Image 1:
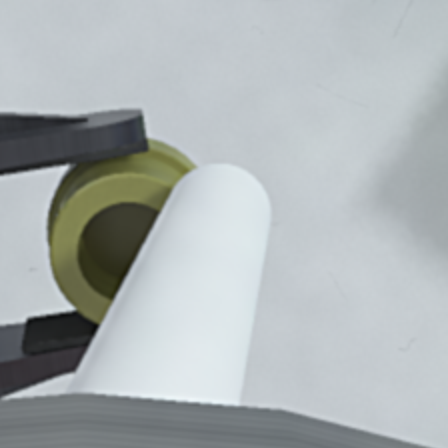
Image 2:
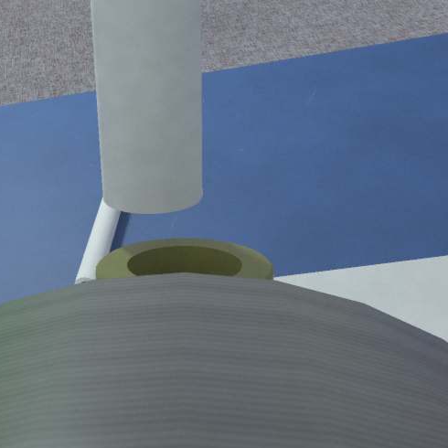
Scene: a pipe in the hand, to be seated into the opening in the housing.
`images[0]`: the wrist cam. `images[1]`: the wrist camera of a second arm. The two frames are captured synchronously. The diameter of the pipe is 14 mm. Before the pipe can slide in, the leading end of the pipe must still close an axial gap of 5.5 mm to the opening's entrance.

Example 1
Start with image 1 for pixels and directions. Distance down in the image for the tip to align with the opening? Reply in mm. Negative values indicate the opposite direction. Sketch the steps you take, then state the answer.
Tip at (218, 215), opening at (128, 253)
Gap along the axis ≈ 5.5 mm
Pushed straight in, it lands at (217, 207)
Its miss has a component of 47.0 px up in the image
Scale that way ≈ 7.09 px/mm
Offset = 47.0 / 7.09 = 6.6 mm
=> 6.6
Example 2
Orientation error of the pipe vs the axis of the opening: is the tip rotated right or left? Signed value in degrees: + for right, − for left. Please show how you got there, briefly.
Tip at (218, 215)
50 mm back along its center line: (187, 306)
If it were straight, that would be at (233, 308)
The difference has a component of 46.3 px left
At about 9.72 px/mm, that's 46.3 / 9.72 = 4.8 mm
Its tail end leans asin(4.8 / 50) = 6° that way, so its tip points right
=> 6
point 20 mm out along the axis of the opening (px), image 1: (124, 287)
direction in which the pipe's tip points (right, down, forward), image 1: [0.18, -0.26, 0.95]
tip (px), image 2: (152, 196)
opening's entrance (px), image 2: (184, 263)
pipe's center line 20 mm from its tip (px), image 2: (147, 50)
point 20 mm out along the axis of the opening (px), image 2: (184, 102)
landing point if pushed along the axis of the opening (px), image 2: (153, 233)
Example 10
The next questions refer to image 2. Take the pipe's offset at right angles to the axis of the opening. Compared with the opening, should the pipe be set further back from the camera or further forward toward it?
Further forward
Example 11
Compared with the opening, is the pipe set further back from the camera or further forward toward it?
Further back
